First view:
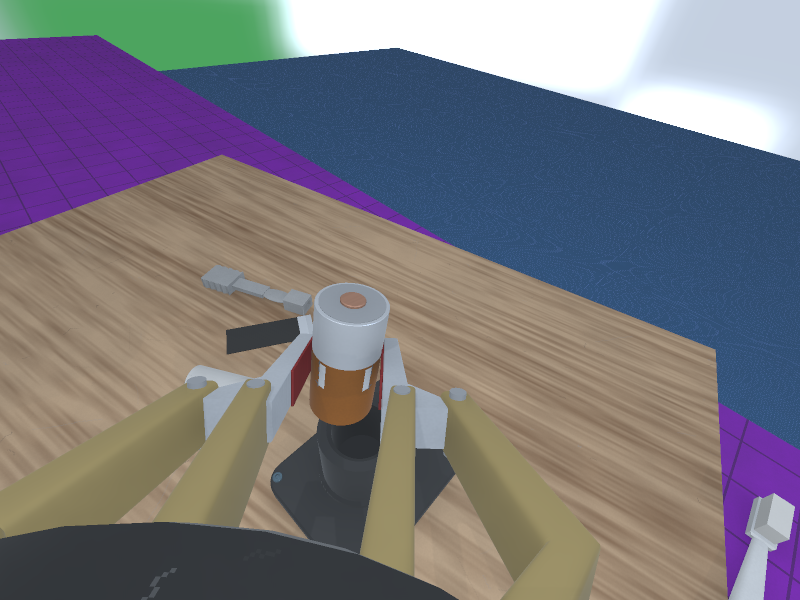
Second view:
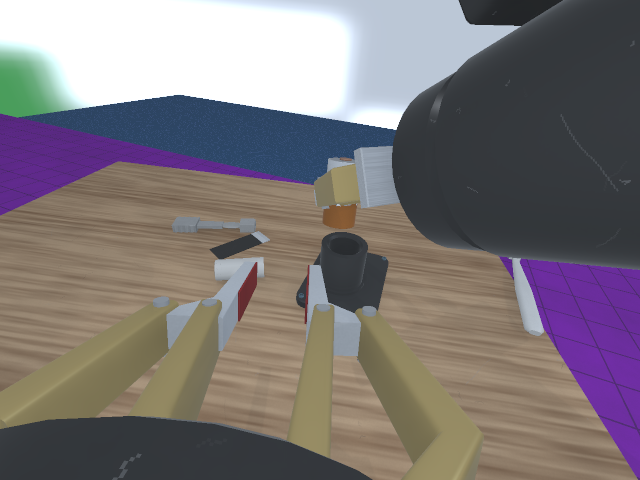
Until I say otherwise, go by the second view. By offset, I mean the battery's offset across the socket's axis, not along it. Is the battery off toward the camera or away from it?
toward
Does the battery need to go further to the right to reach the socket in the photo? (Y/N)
Y
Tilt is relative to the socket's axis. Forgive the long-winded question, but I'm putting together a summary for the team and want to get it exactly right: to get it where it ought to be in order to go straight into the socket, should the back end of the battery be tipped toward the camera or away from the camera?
Toward
